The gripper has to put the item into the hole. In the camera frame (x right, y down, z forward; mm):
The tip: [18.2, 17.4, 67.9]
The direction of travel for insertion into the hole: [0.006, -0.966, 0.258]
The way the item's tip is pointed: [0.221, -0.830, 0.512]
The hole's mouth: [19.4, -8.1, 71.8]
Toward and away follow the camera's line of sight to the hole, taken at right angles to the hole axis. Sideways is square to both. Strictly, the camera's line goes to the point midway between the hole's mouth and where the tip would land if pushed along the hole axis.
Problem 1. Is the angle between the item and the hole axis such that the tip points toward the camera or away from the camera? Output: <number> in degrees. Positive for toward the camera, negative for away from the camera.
-19
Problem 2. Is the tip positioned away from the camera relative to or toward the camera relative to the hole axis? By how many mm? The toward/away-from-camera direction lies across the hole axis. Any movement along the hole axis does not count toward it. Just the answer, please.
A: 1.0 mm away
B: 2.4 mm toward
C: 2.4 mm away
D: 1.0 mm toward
C
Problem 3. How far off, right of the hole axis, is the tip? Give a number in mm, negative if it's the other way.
-1.7
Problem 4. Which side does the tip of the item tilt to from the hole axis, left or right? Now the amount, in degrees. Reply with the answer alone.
Right, 8°
